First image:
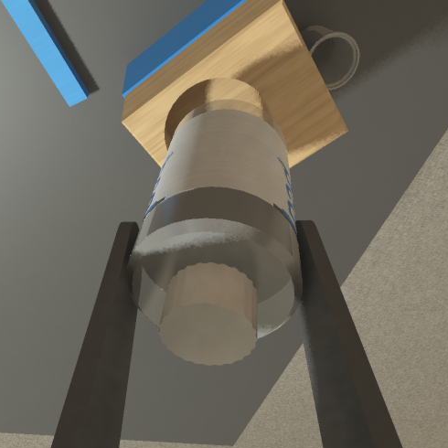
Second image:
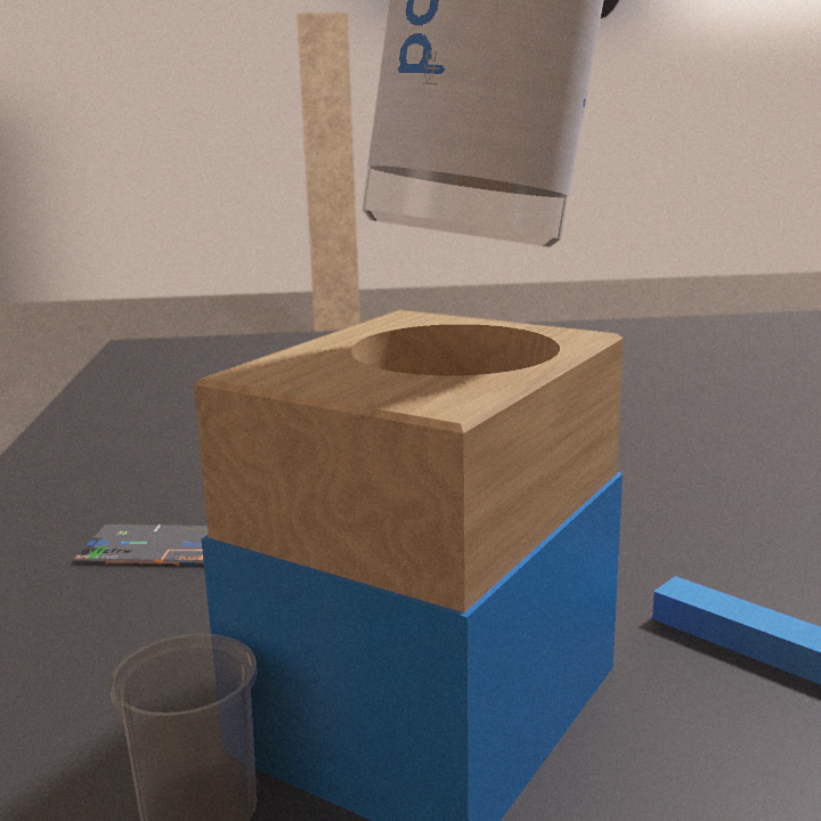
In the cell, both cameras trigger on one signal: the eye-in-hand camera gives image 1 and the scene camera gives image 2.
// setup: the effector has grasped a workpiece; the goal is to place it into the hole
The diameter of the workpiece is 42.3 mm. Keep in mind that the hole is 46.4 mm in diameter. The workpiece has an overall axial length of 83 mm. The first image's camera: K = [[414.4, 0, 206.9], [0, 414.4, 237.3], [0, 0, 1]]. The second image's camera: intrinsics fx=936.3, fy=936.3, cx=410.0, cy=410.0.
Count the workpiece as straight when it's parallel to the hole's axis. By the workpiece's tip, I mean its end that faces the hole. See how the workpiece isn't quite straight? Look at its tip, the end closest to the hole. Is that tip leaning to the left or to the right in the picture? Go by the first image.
Right
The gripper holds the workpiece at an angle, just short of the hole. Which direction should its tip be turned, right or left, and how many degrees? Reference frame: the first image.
Left, 12 degrees
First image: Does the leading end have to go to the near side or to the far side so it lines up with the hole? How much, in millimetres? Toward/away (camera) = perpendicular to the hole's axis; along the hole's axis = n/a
2.8 mm to the far side
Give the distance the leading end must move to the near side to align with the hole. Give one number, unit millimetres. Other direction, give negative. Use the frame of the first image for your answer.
-2.8
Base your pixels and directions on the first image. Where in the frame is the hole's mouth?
(219, 134)
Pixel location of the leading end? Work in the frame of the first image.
(228, 153)
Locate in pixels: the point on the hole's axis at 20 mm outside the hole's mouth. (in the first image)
(226, 154)
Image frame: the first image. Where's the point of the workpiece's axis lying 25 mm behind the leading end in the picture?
(224, 189)
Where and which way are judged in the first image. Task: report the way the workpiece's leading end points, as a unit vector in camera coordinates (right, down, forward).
[0.09, -0.63, 0.77]
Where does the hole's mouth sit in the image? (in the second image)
(454, 347)
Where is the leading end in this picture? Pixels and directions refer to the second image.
(459, 233)
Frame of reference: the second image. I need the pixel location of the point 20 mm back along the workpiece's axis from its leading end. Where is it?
(474, 136)
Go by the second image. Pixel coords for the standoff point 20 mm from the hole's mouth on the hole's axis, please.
(453, 257)
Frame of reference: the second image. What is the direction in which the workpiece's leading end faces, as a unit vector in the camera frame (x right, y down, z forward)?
[-0.15, 0.97, 0.19]
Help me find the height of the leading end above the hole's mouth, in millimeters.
25.3
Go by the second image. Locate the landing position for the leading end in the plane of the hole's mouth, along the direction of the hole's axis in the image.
(460, 350)
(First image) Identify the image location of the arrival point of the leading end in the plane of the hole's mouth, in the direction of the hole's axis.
(219, 127)
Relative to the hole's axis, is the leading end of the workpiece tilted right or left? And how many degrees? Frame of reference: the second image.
9° left
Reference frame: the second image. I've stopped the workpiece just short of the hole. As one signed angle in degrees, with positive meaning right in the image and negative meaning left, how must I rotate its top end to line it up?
-9°
